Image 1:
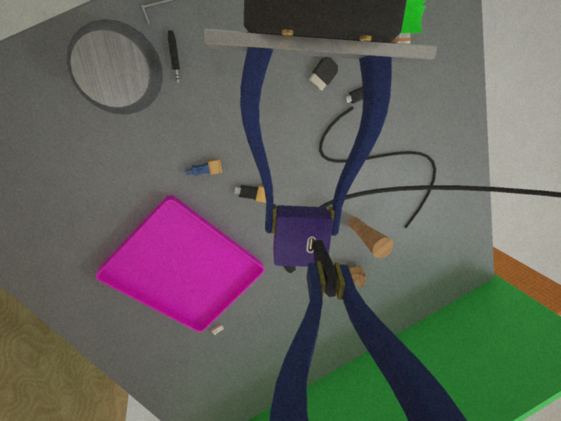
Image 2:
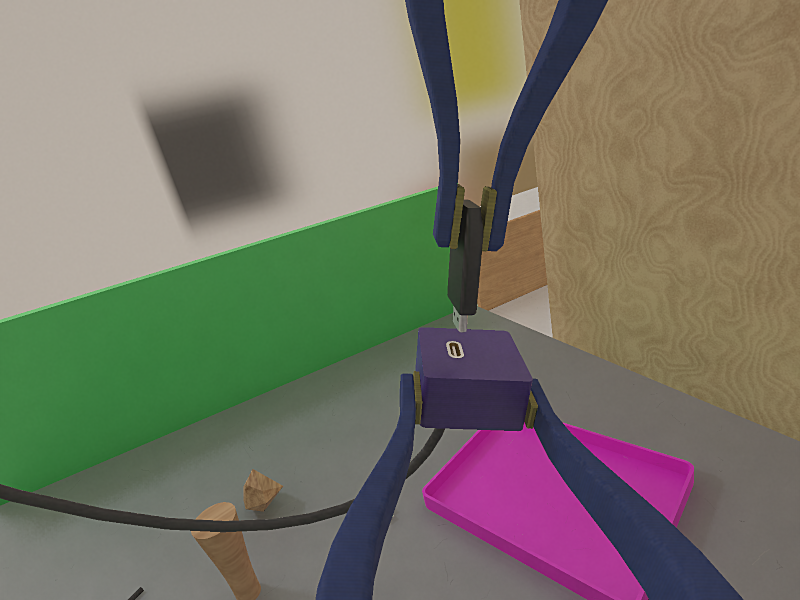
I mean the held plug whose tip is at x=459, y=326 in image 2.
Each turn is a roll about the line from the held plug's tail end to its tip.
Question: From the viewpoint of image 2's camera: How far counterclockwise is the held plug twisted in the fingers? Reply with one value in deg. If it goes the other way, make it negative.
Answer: 8
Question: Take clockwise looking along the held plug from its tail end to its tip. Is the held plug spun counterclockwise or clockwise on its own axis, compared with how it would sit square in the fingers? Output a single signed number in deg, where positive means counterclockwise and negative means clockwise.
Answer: 8
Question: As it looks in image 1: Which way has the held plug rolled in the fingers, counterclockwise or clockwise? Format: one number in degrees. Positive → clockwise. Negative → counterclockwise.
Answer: -8
